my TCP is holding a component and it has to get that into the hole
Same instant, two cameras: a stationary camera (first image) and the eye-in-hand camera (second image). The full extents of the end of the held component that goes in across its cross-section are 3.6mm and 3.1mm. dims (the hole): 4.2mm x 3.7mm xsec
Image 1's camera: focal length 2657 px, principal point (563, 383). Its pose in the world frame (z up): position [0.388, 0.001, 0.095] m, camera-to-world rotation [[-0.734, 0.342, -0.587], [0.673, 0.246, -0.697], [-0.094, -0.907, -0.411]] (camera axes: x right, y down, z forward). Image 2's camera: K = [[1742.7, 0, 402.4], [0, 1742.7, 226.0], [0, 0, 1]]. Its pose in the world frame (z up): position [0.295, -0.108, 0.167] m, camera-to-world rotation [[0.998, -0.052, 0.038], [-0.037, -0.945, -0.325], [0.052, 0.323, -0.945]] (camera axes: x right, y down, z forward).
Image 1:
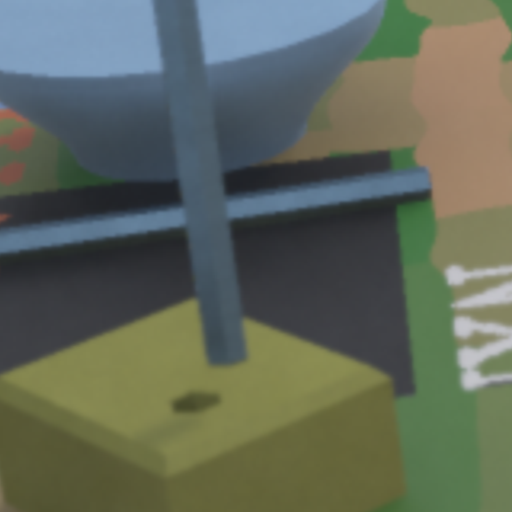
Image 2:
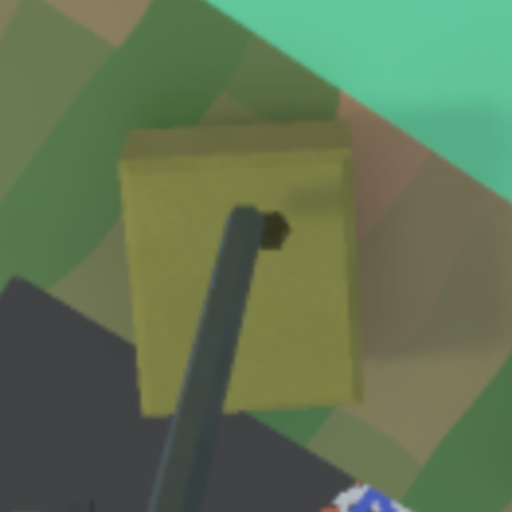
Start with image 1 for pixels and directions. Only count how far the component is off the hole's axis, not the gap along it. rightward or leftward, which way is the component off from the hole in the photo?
rightward
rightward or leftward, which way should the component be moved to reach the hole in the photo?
leftward
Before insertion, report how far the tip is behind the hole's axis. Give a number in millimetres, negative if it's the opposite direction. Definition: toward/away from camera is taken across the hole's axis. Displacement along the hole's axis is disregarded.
-1.0
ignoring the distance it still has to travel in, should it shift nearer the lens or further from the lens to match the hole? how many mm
further from the lens, 1.0 mm
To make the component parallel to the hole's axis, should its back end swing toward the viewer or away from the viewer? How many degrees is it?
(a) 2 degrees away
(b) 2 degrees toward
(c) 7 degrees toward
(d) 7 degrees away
c
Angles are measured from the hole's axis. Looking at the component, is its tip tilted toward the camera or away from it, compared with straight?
toward
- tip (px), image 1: (227, 361)
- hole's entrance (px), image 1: (194, 401)
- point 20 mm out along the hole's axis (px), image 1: (154, 159)
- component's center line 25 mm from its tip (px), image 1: (180, 40)
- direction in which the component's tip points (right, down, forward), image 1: [0.10, 0.95, 0.30]
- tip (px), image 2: (245, 219)
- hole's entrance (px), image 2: (269, 231)
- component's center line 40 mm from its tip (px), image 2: (189, 450)
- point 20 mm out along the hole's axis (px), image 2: (265, 309)
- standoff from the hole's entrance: 3.4 mm
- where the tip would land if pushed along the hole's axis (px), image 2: (247, 207)
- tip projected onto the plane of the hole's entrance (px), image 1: (233, 400)
